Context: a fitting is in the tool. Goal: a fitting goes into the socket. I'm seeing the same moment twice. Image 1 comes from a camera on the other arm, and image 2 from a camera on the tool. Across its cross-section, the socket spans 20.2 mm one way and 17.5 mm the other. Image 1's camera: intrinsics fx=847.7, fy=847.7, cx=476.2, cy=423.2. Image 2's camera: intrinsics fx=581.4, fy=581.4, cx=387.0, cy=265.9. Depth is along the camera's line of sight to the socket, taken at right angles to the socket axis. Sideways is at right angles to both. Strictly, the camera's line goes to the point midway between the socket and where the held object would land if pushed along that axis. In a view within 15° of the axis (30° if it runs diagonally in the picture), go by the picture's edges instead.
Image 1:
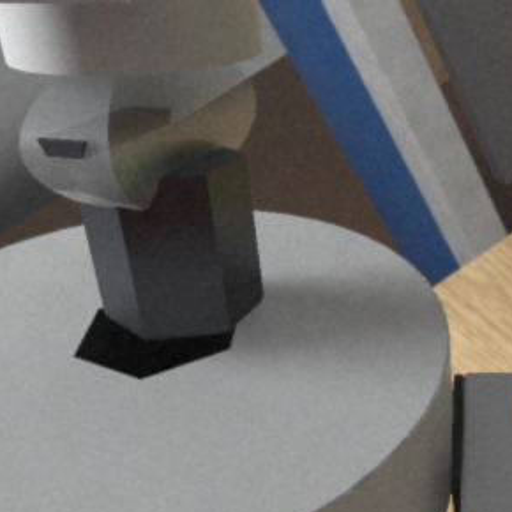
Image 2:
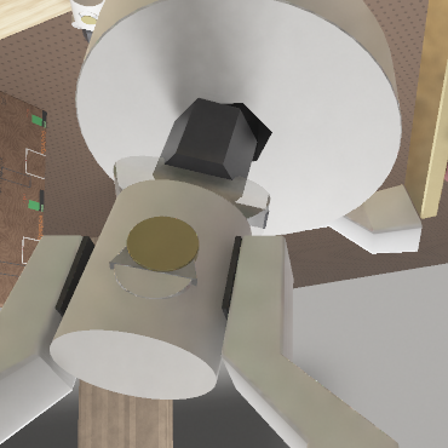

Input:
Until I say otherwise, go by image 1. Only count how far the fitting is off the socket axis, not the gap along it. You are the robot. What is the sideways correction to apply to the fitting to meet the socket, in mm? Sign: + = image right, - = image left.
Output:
-3.3 mm

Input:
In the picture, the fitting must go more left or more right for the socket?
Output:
More left

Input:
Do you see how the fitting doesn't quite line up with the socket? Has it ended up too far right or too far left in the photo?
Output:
It's ended up too far right.

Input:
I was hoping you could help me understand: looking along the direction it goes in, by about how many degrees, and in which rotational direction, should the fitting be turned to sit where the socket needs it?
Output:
16° counterclockwise

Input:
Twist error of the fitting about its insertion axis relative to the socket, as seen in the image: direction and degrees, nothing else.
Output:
clockwise 16°

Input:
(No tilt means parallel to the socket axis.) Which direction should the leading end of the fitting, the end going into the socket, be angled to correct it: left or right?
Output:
right

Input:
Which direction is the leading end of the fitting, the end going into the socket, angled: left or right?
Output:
left

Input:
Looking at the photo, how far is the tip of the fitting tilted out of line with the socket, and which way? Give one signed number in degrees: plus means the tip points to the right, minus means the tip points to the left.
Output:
-5°

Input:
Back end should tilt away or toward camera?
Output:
toward

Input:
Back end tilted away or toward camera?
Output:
away
